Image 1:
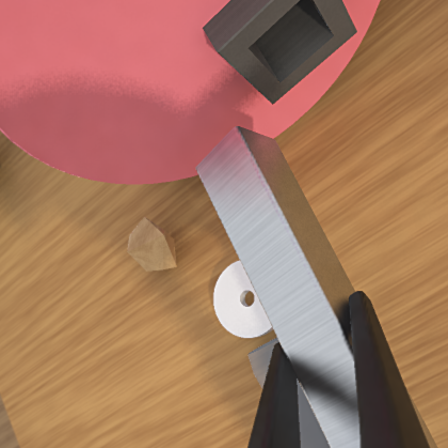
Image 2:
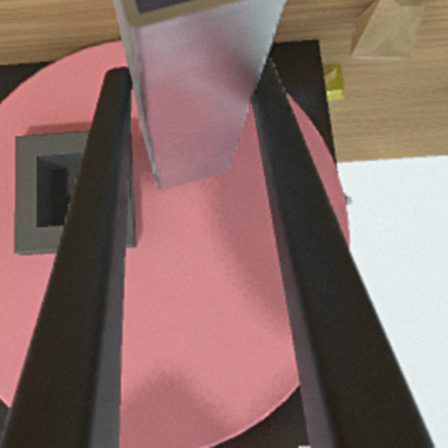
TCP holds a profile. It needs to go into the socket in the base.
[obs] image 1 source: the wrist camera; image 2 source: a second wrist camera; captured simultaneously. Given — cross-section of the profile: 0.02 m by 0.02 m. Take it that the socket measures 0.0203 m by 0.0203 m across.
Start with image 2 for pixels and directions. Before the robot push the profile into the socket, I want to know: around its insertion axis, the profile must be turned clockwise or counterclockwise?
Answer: Clockwise
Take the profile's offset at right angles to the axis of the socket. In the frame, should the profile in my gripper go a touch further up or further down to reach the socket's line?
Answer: down
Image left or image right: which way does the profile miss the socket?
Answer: Image right
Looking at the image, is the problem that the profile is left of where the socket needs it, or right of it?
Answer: It's right of it.
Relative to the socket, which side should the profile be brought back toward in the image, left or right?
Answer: Left
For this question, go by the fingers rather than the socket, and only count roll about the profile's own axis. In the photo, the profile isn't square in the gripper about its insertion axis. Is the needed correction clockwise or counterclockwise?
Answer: Clockwise
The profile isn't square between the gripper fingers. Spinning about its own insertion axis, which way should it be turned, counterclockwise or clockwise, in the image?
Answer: clockwise
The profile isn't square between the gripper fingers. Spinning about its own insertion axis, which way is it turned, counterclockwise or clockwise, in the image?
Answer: counterclockwise
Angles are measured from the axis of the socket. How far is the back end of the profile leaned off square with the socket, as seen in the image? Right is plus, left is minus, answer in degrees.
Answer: 3°
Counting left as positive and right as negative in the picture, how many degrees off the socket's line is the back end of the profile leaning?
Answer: -3°
